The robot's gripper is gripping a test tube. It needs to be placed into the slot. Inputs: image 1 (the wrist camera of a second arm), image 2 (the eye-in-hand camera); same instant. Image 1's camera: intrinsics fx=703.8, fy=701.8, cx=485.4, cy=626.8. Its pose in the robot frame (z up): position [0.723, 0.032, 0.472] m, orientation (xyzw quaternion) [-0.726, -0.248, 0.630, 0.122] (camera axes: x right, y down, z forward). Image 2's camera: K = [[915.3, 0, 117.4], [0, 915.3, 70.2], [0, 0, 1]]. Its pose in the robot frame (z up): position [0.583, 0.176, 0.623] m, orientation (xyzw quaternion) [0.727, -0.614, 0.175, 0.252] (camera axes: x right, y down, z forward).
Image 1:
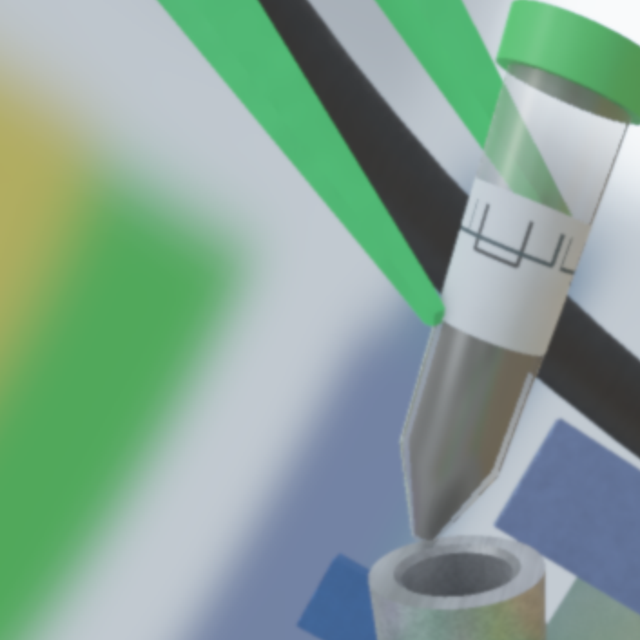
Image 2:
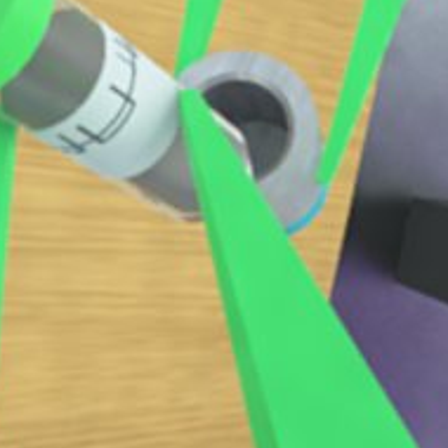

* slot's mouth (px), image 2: (234, 127)
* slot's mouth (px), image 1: (457, 568)
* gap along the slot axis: 1.3 mm
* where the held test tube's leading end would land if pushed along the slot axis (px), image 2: (245, 201)
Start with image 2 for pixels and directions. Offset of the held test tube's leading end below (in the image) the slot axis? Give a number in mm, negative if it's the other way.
18.7
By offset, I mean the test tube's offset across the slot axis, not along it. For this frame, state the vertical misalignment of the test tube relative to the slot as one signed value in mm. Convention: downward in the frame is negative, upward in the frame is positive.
-18.7 mm
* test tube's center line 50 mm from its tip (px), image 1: (489, 337)
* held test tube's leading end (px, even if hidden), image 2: (245, 201)
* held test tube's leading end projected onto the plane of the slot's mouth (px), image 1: (424, 542)
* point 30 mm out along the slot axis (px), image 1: (446, 438)
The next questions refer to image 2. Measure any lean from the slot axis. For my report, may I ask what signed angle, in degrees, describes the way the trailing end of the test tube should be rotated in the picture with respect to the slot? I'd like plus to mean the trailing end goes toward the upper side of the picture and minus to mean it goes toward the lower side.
-10°
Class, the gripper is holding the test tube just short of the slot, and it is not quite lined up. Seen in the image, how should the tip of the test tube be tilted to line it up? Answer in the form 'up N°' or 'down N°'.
up 10°
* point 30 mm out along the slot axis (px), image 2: (215, 95)
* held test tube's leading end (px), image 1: (423, 537)
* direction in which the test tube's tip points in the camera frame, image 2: [0.56, 0.42, 0.71]
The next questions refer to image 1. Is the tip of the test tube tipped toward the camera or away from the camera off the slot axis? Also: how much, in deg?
away, 5°
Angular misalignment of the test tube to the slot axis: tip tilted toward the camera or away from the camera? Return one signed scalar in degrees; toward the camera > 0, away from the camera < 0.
-5
